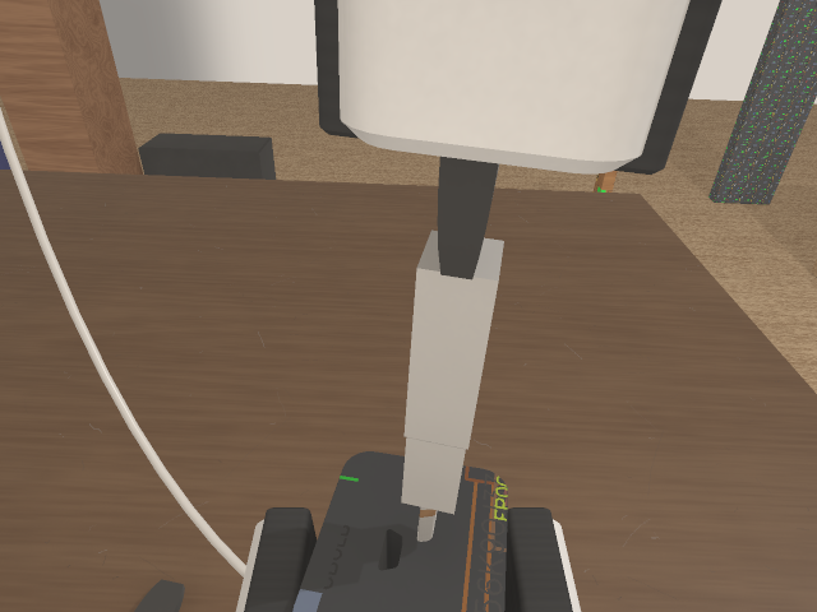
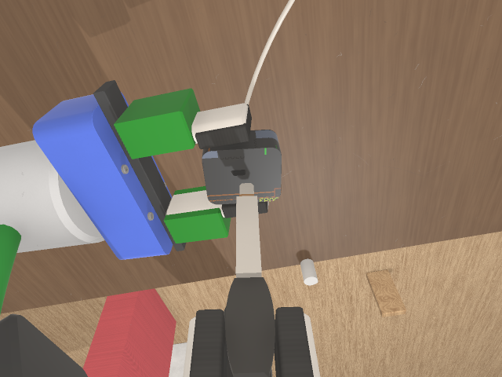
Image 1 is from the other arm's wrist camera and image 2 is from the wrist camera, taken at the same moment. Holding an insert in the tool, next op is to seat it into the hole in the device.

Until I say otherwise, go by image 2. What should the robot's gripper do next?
Swing the insert's rear end 2 degrees closer to the camera, pivoting on its tip. Shift the insert 3.5 mm left and 5.9 mm closer to the camera. Then guide it straight in.
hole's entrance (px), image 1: (391, 550)
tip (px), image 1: (426, 530)
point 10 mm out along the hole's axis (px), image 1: (391, 516)
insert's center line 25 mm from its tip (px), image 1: (438, 440)
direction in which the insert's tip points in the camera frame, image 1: [-0.05, 0.81, 0.58]
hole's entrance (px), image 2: (239, 172)
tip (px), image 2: (246, 184)
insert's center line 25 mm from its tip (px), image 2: (247, 218)
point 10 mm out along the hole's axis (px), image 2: (239, 184)
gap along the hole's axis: 2.6 mm
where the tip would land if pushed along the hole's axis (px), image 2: (246, 181)
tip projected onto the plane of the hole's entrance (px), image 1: (426, 539)
